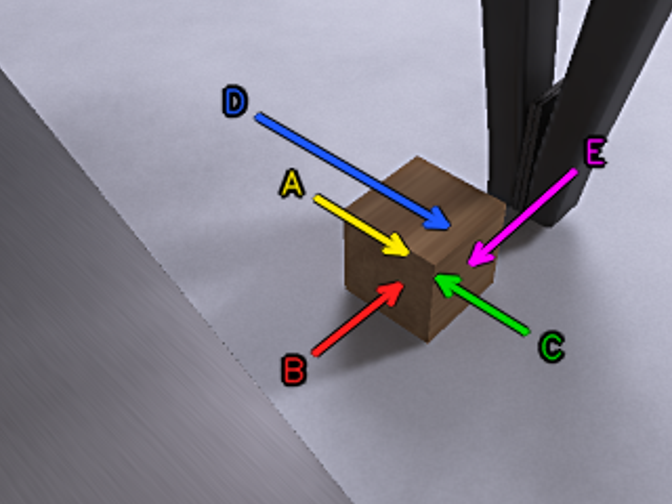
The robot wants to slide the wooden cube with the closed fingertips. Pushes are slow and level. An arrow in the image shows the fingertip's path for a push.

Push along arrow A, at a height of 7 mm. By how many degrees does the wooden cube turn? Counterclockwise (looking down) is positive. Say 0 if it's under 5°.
0
